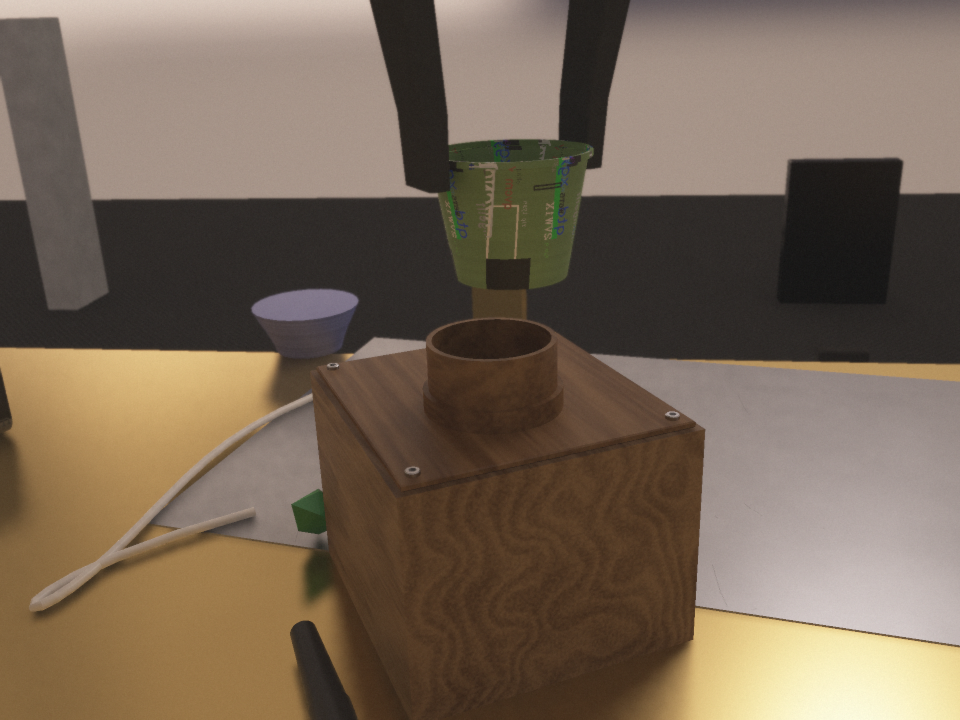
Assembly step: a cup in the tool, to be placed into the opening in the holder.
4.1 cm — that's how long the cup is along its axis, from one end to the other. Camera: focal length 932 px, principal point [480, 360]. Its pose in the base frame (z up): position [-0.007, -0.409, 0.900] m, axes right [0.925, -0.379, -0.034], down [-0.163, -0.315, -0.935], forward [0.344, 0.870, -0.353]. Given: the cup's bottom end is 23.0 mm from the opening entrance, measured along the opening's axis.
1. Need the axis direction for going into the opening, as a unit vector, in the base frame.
[0.00, 0.00, -1.00]
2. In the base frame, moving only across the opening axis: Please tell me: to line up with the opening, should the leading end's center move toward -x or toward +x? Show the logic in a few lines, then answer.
Move to the right ≈ -7.4 mm, along [0.92, -0.39, 0.00]
Move further from the camera ≈ 3.1 mm, along [0.39, 0.92, 0.00]
x: -7.4 × 0.92 + 3.1 × 0.39 = -5.6 mm
So: -x
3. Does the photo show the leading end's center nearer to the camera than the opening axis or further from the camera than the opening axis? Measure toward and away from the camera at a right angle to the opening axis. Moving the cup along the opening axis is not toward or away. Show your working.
Leading end at [511, 274], opening at [491, 338]
Gap along the axis ≈ 23.0 mm
Pushed straight in, it lands at [513, 340]
Its miss has a component of 3.0 px nearer to the camera
Scale that way ≈ 0.98 px/mm
Offset = 3.0 / 0.98 = 3.1 mm
So: Nearer
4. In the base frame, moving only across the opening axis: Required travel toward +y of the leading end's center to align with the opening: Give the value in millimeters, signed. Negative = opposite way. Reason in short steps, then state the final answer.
Move to the right ≈ -7.4 mm, along [0.92, -0.39, 0.00]
Move further from the camera ≈ 3.1 mm, along [0.39, 0.92, 0.00]
y: -7.4 × -0.39 + 3.1 × 0.92 = 5.7 mm
So: 5.7
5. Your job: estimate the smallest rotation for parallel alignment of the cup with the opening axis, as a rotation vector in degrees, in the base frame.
[0, 0, 0]
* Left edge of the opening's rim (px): [431, 339]
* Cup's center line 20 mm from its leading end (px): [510, 214]
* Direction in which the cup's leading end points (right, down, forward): [0.03, 0.94, 0.35]
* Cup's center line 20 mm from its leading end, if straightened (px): [510, 214]
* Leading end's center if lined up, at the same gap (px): [489, 272]
